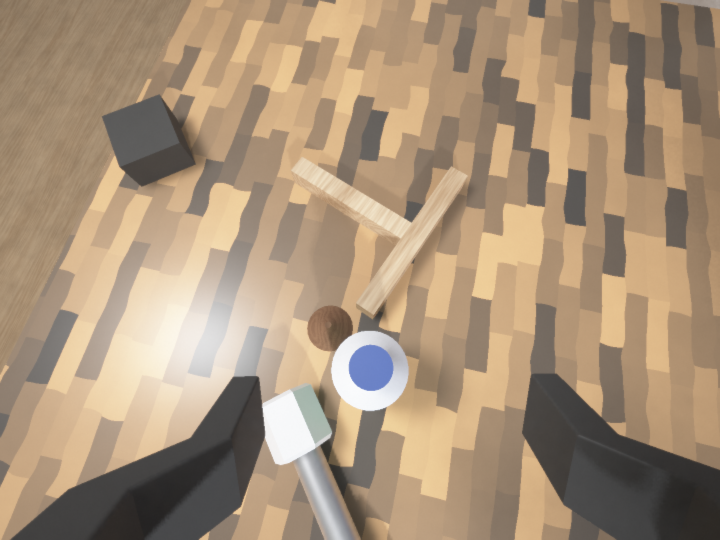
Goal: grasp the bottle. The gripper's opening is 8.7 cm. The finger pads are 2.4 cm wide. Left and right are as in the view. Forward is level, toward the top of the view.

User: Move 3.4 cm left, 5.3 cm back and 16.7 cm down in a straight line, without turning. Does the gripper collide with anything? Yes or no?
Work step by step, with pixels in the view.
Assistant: Path of the gripper's tip: (394, 406) to (330, 469)
Height above the table: 21.4 cm to 4.7 cm
Nothing is in the way.
Answer: No
